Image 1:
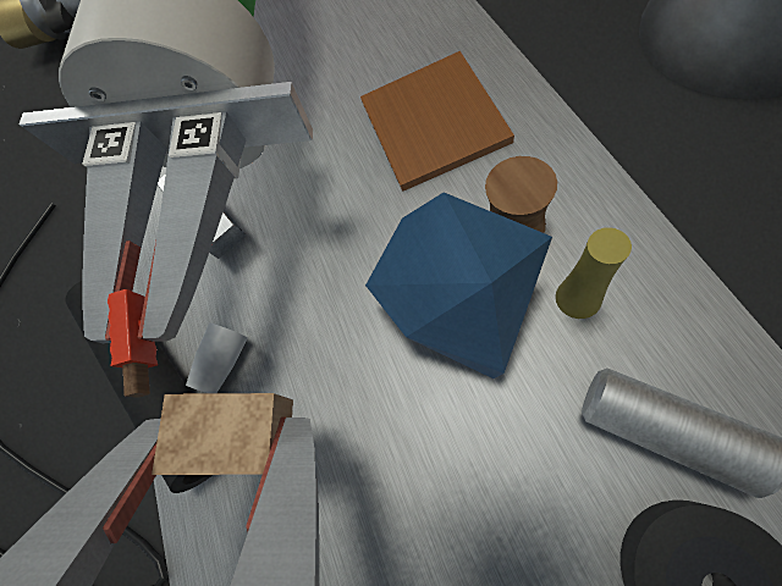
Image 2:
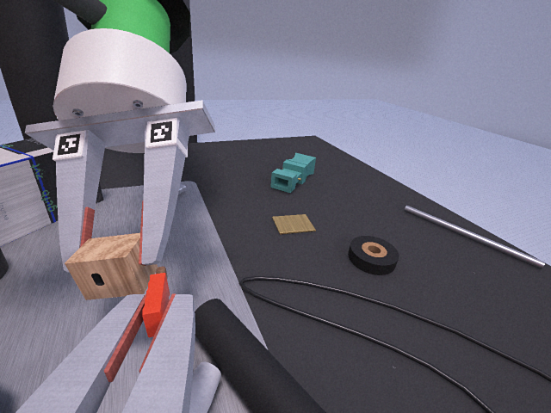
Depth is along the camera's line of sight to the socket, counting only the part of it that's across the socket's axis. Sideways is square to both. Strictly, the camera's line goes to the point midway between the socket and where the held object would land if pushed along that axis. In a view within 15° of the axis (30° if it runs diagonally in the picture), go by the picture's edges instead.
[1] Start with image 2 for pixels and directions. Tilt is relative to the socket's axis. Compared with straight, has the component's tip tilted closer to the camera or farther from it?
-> Farther from the camera.
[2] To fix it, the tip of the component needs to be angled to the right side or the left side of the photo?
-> It needs to be angled to the right side.
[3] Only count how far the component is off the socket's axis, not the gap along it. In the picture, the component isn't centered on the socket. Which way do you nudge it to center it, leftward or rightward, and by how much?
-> Leftward, 22.8 mm
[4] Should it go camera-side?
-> No.
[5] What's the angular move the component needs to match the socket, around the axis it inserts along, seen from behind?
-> 7 degrees counterclockwise
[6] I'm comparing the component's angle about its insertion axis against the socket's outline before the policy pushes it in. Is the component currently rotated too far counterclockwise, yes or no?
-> No.
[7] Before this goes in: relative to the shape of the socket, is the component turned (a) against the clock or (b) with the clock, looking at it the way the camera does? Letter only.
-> b
